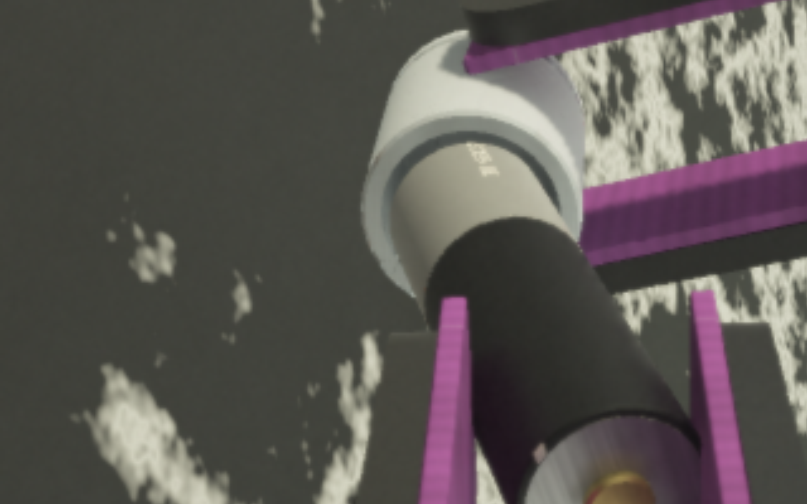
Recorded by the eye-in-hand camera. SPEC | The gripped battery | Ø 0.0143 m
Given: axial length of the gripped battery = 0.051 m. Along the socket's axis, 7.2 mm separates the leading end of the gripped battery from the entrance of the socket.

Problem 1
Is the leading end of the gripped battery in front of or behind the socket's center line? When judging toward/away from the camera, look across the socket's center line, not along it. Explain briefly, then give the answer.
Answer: Leading end at (466, 217), socket at (471, 216)
Gap along the axis ≈ 7.2 mm
Pushed straight in, it lands at (471, 184)
Its miss has a component of 31.7 px toward the viewer
Scale that way ≈ 9.85 px/mm
Offset = 31.7 / 9.85 = 3.2 mm
Answer: in front
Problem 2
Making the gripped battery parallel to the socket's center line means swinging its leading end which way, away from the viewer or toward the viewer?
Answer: toward
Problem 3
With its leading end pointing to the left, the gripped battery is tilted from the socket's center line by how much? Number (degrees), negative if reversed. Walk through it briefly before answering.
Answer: Leading end at (466, 217)
30 mm back along its center line: (546, 367)
If it were straight, that would be at (440, 379)
The difference has a component of 102.5 px to the right
At about 12.99 px/mm, that's 102.5 / 12.99 = 7.9 mm
Its back end leans asin(7.9 / 30) = 15° that way, so its leading end points to the left
Answer: 15
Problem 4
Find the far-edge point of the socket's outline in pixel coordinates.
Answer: (458, 296)
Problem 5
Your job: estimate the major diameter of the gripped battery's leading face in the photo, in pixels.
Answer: 158
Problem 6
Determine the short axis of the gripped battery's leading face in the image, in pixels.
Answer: 144
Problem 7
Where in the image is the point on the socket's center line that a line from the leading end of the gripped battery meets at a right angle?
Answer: (466, 249)
